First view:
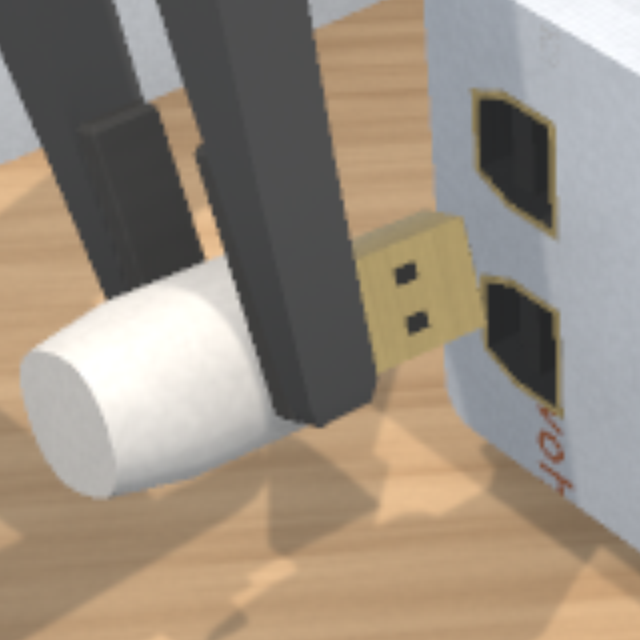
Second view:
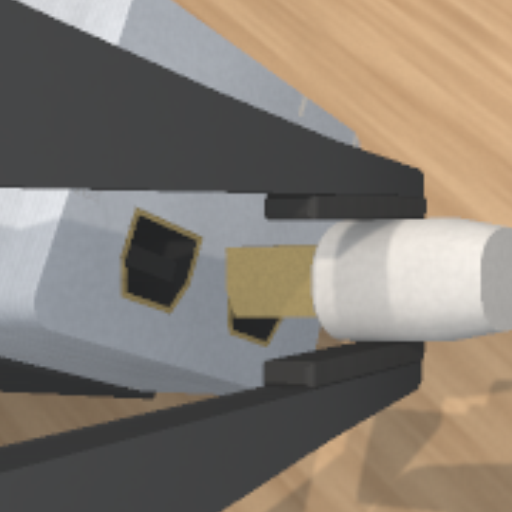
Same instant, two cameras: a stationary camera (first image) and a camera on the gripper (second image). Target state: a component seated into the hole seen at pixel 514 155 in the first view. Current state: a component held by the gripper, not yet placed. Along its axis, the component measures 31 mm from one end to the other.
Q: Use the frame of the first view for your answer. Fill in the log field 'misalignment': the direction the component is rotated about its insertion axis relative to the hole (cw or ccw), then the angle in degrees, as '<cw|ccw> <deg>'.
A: ccw 20
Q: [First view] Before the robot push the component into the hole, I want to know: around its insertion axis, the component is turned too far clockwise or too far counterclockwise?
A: Too far counterclockwise
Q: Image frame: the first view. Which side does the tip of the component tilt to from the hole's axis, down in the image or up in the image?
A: down
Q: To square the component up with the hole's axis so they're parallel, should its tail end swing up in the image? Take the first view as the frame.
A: no
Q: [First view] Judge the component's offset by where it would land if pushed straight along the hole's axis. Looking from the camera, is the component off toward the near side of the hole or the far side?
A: Far side
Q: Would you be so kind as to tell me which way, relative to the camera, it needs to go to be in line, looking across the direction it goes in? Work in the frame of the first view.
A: Toward the camera
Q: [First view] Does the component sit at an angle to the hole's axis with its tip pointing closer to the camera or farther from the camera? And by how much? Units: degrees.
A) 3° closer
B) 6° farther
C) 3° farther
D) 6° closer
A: C
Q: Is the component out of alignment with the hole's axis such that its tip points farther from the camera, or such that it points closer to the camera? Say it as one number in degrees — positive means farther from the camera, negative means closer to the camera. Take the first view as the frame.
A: 3
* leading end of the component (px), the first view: [445, 263]
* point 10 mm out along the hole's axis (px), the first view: [400, 209]
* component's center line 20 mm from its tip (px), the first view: [206, 365]
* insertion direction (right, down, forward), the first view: [0.71, -0.41, 0.56]
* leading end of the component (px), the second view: [252, 280]
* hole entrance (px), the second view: [158, 263]
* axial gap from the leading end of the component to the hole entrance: 6.6 mm
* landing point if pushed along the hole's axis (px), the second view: [199, 278]
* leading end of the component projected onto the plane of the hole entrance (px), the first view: [518, 228]
